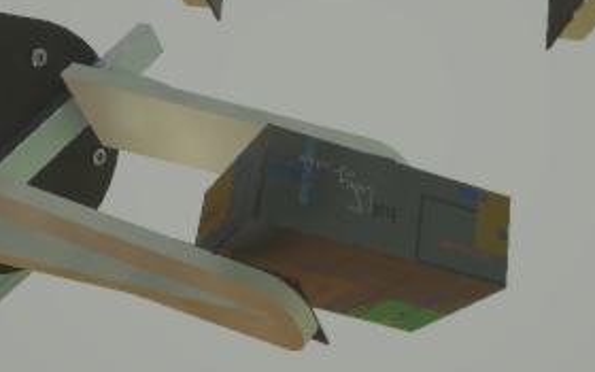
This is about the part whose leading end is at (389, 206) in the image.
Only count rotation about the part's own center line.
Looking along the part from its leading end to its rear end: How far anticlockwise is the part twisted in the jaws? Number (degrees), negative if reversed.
29
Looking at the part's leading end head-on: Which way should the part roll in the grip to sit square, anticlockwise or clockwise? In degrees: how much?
29 deg clockwise
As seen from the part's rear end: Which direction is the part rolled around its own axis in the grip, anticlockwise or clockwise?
clockwise
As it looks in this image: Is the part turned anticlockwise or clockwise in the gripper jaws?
anticlockwise
